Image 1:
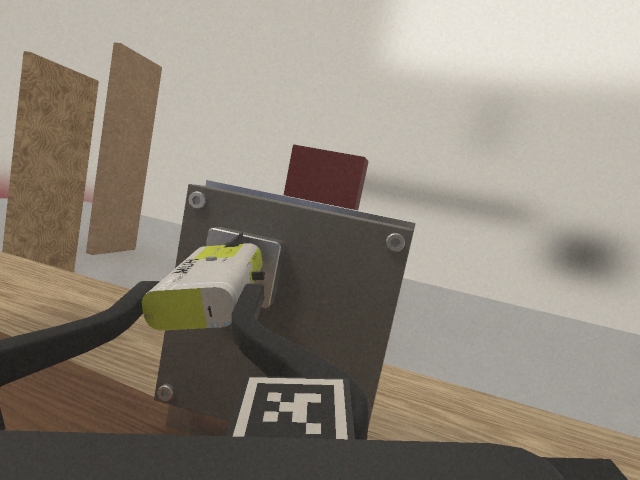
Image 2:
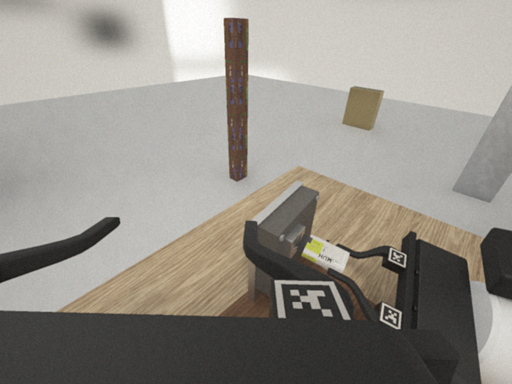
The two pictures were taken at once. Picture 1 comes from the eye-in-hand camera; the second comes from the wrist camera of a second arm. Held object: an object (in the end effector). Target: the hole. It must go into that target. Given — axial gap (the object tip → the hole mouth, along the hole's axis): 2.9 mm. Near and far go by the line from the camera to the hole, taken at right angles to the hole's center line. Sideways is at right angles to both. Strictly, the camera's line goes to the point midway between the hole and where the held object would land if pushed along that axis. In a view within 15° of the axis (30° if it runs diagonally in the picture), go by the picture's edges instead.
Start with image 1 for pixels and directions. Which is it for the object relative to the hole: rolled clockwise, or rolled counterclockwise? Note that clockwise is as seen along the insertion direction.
Counterclockwise
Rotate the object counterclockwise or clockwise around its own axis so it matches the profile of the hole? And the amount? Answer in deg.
Clockwise, 15°
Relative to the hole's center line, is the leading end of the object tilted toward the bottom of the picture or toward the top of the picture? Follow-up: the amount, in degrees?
Up, 12°
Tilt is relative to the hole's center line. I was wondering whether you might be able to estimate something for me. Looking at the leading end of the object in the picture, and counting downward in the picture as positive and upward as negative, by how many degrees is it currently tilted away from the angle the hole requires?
-12°
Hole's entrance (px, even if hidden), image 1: (238, 268)
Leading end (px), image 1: (233, 254)
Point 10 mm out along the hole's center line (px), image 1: (228, 273)
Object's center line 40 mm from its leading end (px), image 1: (194, 301)
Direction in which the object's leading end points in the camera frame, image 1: [0.04, -0.27, 0.96]
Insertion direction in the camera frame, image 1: [0.14, -0.09, 0.99]
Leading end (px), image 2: (300, 241)
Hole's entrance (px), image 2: (297, 242)
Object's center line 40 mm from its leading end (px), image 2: (339, 261)
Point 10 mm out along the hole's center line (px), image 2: (306, 247)
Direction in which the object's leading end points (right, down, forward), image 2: [-0.87, -0.41, 0.28]
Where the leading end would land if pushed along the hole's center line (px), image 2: (297, 240)
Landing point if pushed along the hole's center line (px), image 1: (236, 253)
